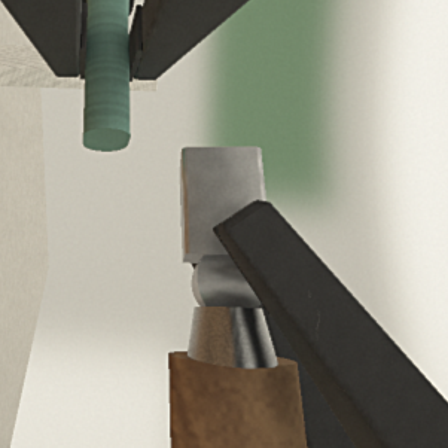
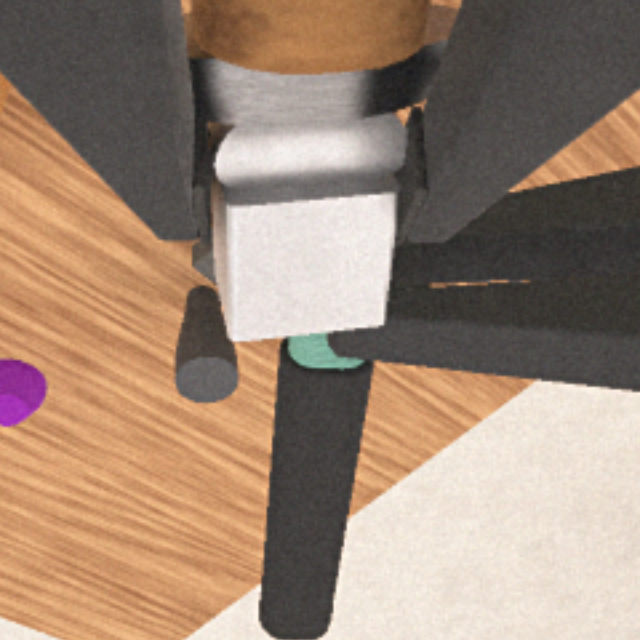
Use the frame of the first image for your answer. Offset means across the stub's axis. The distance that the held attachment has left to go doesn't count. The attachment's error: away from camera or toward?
Away from the camera.
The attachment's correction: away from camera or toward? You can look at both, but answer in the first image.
Toward the camera.
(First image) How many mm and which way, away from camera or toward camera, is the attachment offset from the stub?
14.5 mm away from the camera.
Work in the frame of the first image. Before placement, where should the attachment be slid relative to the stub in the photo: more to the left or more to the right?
It should be slid more to the left.
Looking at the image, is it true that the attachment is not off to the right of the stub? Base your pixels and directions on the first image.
No
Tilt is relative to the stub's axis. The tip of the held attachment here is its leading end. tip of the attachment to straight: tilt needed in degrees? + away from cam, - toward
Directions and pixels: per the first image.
+2°
